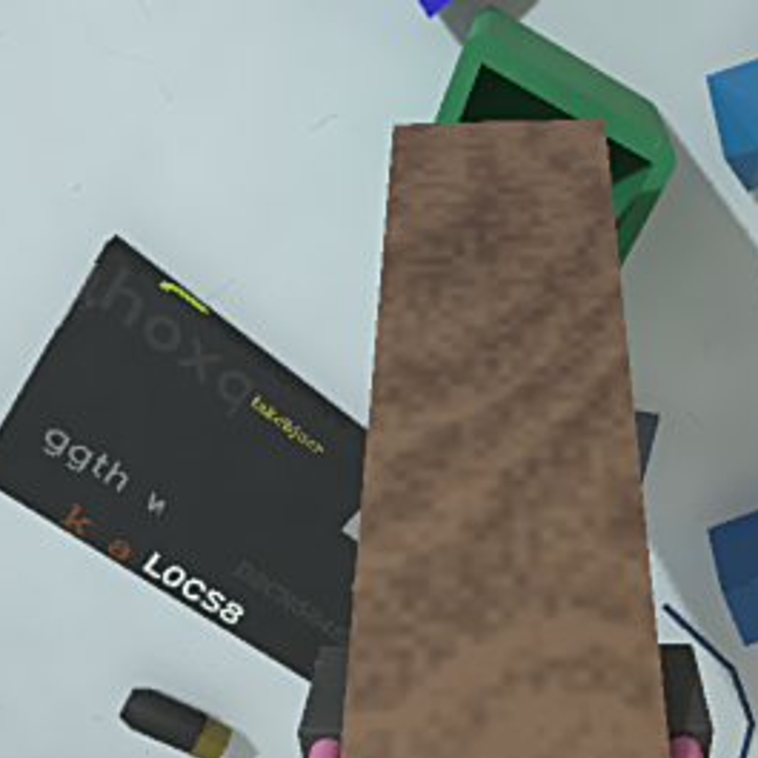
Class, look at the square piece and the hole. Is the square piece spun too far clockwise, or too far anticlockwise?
anticlockwise
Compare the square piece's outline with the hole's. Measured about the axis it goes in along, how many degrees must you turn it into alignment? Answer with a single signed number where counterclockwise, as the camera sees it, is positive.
-27 degrees
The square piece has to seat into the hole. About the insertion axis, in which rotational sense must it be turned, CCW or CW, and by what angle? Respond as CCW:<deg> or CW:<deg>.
CW:27
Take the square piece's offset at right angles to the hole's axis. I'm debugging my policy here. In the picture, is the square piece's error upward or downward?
Upward
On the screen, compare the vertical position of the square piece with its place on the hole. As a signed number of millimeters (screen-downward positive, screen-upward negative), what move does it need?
+2.4 mm
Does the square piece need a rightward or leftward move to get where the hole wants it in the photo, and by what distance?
Rightward, 4.8 mm
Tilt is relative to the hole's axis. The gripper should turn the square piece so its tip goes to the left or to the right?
So the tip goes to the right.
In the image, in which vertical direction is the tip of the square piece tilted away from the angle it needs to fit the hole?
Up
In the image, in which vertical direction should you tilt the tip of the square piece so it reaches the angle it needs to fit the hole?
Down
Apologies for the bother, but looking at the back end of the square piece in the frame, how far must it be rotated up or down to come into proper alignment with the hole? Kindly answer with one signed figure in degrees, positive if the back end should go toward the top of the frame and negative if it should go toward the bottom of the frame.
+19°
